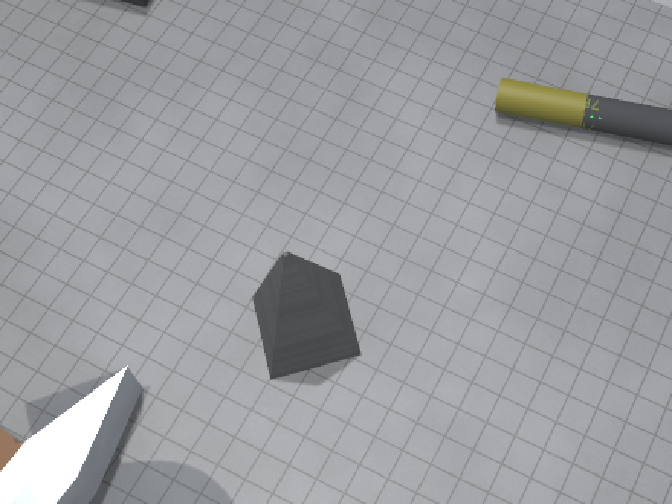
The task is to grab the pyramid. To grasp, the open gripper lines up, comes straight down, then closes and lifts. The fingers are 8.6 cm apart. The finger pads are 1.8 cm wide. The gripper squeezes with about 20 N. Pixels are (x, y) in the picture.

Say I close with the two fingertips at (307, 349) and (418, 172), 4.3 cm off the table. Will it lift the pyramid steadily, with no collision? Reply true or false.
false
